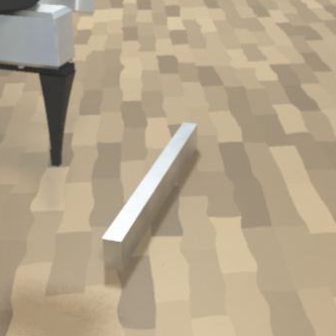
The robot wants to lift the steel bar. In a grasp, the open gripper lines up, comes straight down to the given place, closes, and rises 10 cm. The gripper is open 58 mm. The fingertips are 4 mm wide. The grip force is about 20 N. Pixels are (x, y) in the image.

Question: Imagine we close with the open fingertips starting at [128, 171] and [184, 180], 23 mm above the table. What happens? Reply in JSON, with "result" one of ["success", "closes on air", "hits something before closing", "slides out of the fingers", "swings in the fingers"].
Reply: {"result": "success"}
